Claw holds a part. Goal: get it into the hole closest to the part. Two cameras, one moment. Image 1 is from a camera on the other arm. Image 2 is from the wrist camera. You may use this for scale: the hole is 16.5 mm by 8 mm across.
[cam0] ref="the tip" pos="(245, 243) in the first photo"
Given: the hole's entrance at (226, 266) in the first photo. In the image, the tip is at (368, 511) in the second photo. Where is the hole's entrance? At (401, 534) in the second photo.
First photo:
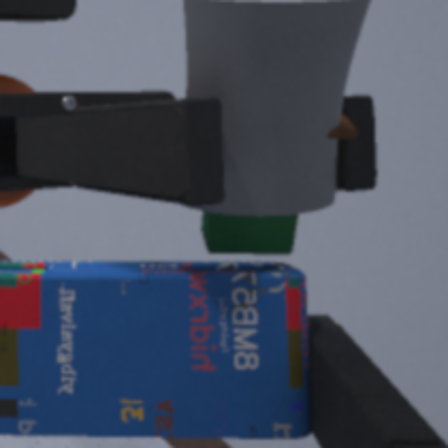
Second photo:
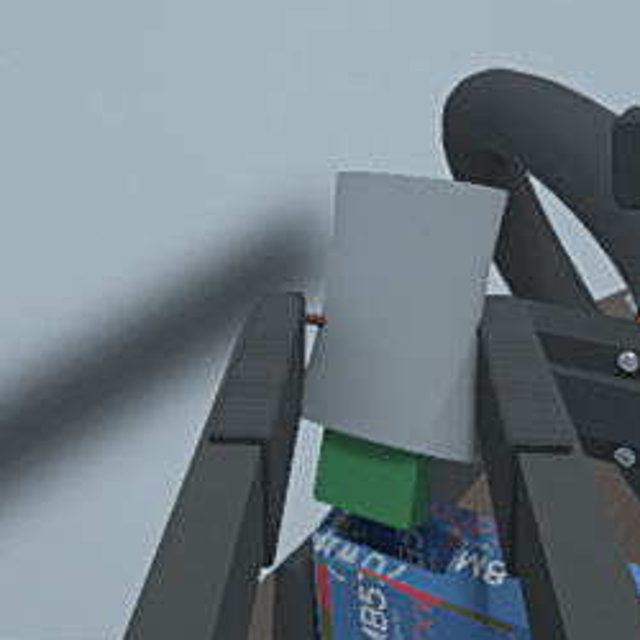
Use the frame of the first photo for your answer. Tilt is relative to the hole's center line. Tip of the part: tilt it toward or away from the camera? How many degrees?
Toward, 29°

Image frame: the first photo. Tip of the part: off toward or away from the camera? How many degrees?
Away, 29°

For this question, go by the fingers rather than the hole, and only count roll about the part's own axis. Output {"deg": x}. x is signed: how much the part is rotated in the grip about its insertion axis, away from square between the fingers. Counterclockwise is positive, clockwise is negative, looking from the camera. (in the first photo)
{"deg": -25}

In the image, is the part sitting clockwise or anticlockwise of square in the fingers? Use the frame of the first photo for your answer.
clockwise

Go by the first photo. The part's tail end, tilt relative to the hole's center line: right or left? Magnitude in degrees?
7° right

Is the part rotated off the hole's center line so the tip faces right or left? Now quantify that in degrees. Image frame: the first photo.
7° left

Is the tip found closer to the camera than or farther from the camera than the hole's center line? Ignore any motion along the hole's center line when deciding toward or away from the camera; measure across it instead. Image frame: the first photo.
Farther

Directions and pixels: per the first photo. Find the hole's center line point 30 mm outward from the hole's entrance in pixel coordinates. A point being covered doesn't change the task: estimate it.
(222, 107)

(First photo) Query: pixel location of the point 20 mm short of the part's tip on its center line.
(256, 150)

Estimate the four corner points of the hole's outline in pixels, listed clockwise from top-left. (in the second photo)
(365, 500), (464, 534), (443, 572), (340, 534)

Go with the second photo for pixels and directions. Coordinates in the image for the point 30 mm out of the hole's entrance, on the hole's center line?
(391, 346)

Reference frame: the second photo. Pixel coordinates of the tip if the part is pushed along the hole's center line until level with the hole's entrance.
(370, 536)

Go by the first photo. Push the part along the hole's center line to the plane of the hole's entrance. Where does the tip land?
(245, 264)
